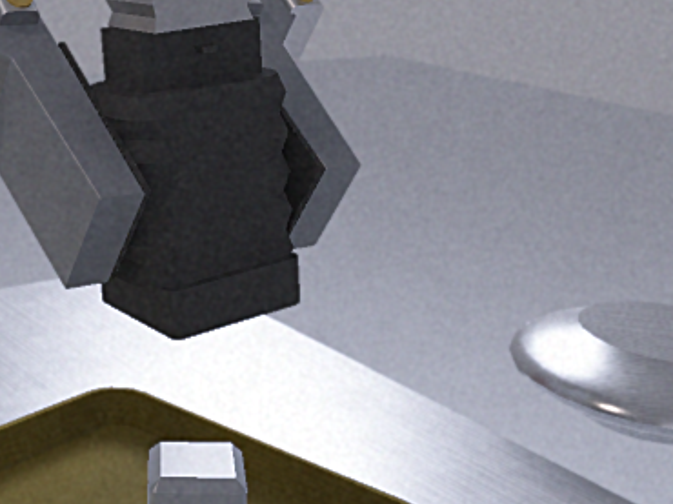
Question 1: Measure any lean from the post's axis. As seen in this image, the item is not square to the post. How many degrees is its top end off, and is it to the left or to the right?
6 degrees, to the left
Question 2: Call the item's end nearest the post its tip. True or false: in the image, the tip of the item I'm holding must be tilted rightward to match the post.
False
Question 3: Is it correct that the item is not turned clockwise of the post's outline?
Yes
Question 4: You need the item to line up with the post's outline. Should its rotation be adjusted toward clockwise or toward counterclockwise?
It should be adjusted toward clockwise.
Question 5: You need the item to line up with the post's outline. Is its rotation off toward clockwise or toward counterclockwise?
It's off toward counterclockwise.
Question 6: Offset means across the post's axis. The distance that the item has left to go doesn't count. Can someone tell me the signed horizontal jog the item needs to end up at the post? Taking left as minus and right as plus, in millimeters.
+0.9 mm
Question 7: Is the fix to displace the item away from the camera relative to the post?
No
